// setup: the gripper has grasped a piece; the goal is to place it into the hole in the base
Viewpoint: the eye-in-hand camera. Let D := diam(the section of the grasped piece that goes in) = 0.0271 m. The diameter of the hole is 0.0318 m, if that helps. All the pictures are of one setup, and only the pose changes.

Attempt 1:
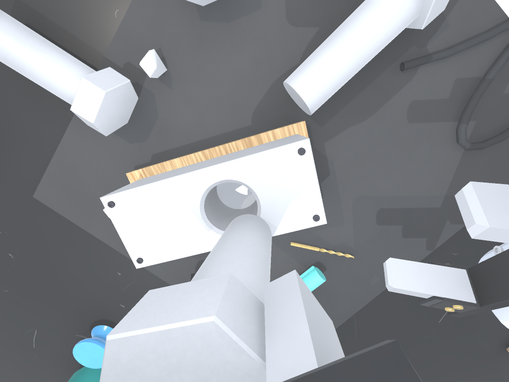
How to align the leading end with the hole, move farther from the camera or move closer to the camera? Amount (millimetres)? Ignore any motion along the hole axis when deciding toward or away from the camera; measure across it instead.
Closer, 12.9 mm

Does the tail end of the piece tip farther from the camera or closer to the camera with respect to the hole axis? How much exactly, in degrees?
Closer, 7°
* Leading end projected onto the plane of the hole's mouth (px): (249, 233)
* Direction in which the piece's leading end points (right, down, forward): [0.09, -0.16, 0.98]
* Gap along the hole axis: 3.2 mm

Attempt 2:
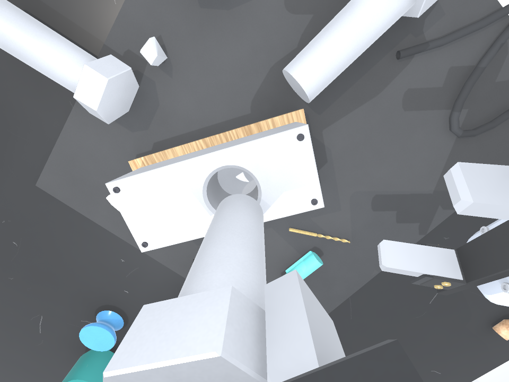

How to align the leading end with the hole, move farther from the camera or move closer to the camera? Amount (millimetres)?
Closer, 7.8 mm

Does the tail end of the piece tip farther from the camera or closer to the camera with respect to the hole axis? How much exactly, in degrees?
0°
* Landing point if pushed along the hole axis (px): (241, 208)
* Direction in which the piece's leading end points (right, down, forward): [0.02, -0.33, 0.94]
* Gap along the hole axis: 10.6 mm

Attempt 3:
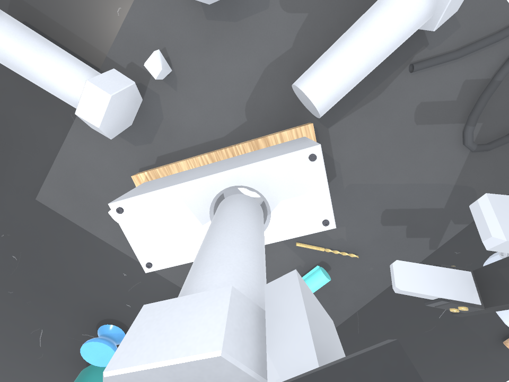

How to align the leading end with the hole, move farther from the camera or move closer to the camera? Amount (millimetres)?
0.0 mm

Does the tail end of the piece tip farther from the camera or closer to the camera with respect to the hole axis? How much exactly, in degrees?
0°
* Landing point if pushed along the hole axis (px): (240, 214)
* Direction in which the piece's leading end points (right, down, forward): [0.02, -0.33, 0.94]
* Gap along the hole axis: 1.7 mm

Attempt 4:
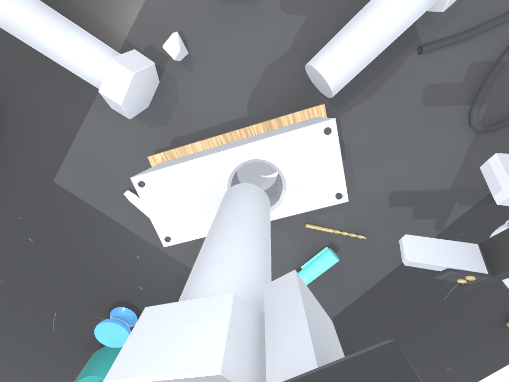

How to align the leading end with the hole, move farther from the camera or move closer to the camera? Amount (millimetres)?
Closer, 6.3 mm

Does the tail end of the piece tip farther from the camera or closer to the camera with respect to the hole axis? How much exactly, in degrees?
Farther, 5°
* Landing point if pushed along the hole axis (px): (247, 197)
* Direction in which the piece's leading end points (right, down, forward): [0.06, -0.41, 0.91]
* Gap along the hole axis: 12.7 mm

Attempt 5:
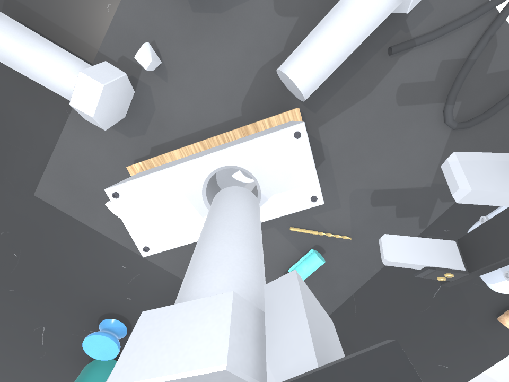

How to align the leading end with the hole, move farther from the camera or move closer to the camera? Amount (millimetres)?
Closer, 3.4 mm

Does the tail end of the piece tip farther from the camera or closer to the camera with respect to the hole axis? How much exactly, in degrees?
Farther, 4°
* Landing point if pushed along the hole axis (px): (237, 201)
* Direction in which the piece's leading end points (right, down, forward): [-0.01, -0.40, 0.92]
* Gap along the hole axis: 10.9 mm

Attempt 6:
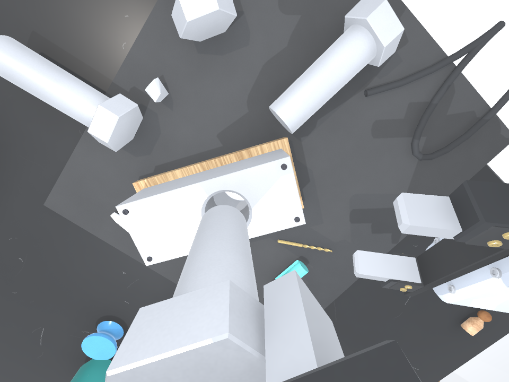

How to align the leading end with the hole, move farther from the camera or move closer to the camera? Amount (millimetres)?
Farther, 3.7 mm

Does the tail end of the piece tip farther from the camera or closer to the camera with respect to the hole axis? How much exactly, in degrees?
Closer, 4°
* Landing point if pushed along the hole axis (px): (228, 209)
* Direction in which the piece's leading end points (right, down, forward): [-0.10, -0.25, 0.96]
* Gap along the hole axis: 27.2 mm

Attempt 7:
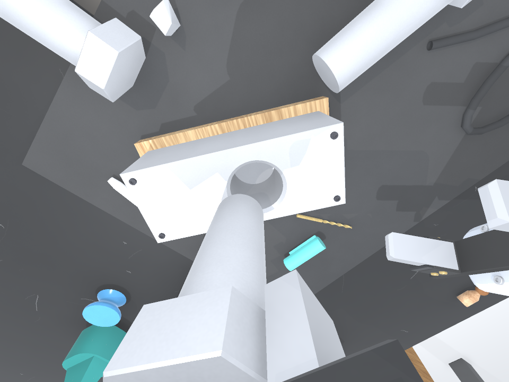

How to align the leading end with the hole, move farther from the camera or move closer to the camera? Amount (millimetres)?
Closer, 11.6 mm

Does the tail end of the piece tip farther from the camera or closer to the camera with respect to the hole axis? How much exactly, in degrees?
Closer, 9°
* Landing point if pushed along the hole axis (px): (240, 206)
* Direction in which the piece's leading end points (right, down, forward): [0.02, -0.33, 0.94]
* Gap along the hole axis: 10.1 mm

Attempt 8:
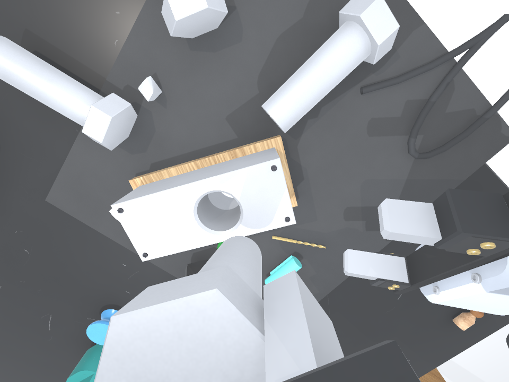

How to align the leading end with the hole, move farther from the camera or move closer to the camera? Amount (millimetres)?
Closer, 8.6 mm

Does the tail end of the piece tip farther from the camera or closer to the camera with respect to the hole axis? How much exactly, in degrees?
Closer, 21°
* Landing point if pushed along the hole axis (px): (242, 229)
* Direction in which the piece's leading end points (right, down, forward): [0.04, 0.01, 1.00]
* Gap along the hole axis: 34.1 mm
